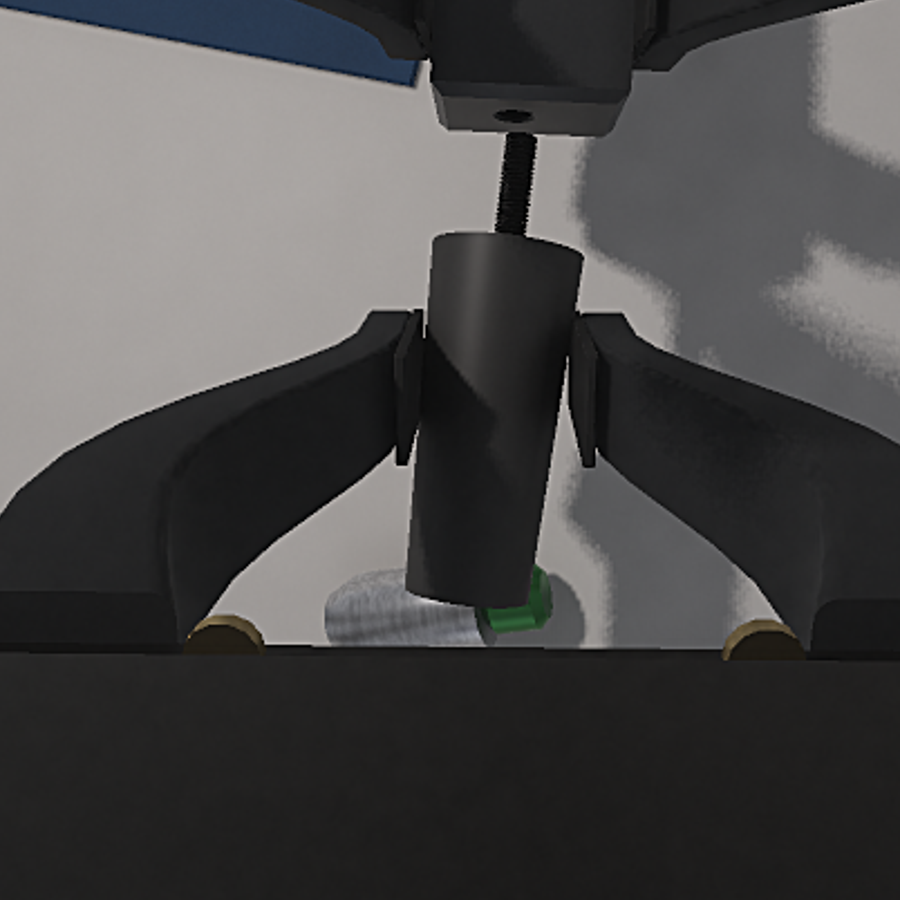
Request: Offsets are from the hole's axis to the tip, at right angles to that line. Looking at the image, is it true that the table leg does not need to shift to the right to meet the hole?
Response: Yes

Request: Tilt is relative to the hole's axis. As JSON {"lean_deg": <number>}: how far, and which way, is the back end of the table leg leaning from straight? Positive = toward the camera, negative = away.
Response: {"lean_deg": 3}

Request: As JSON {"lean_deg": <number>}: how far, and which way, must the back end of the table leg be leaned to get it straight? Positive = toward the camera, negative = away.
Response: {"lean_deg": -3}

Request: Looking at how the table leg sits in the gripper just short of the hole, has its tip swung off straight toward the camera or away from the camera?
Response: Its tip has swung 3° away from the camera.

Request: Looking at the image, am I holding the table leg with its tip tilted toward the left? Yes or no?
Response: No
